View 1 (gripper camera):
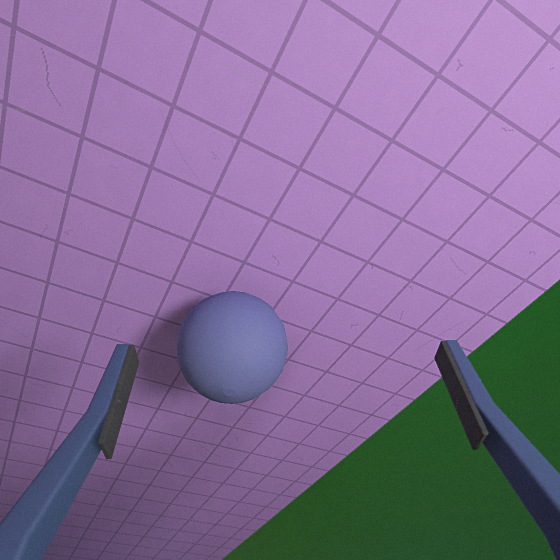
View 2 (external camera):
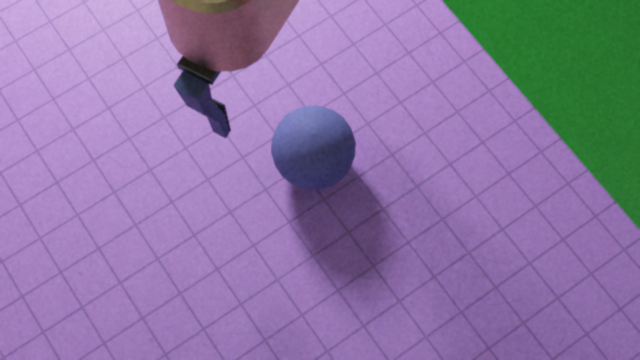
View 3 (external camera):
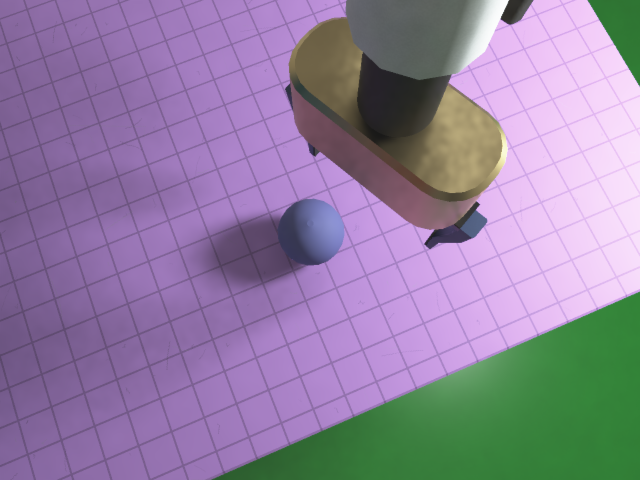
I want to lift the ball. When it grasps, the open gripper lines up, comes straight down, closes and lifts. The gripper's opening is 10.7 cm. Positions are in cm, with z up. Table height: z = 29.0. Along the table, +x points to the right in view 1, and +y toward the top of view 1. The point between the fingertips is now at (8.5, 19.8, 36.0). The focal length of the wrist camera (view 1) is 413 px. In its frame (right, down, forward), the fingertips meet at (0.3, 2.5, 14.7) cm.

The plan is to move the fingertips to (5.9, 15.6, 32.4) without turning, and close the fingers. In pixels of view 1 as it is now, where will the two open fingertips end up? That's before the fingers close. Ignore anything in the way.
(118, 355) and (340, 352)

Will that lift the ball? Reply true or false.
true
